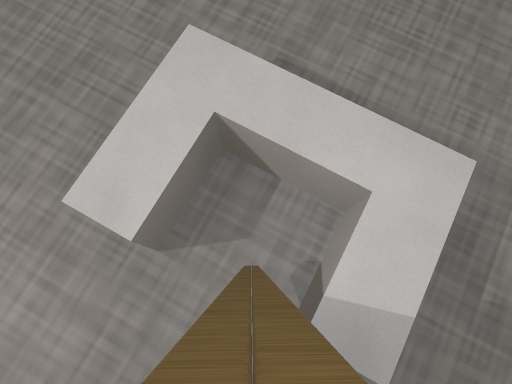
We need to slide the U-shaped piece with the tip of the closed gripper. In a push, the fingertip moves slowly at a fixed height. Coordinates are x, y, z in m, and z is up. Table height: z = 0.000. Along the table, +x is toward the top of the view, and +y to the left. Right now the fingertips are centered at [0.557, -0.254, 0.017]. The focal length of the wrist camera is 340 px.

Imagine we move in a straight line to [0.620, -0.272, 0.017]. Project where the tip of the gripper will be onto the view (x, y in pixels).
[297, 105]

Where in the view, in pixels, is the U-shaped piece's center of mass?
[279, 178]

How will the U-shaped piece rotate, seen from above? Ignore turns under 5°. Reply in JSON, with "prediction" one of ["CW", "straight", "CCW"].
{"prediction": "straight"}
